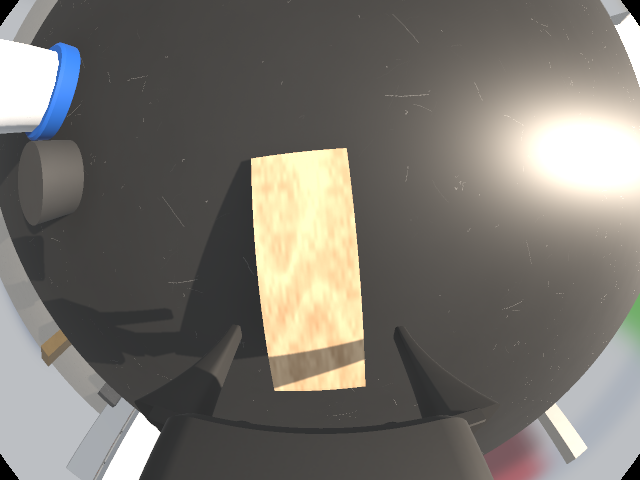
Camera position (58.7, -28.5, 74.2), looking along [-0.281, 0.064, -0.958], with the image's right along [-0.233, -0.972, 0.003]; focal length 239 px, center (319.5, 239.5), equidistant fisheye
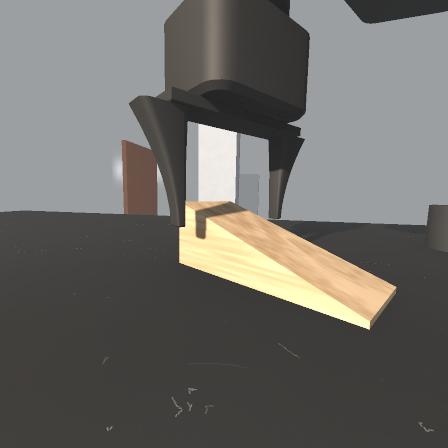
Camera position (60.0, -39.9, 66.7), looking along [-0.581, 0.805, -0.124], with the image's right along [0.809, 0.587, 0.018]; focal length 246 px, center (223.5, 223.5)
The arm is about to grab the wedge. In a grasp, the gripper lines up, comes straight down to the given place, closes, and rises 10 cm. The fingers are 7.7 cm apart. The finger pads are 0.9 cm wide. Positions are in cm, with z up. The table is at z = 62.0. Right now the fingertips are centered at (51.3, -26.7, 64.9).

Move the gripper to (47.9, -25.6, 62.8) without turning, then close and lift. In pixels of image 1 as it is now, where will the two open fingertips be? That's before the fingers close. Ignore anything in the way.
(255, 352) and (374, 354)

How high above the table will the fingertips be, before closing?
0.8 cm

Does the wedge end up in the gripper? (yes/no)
no
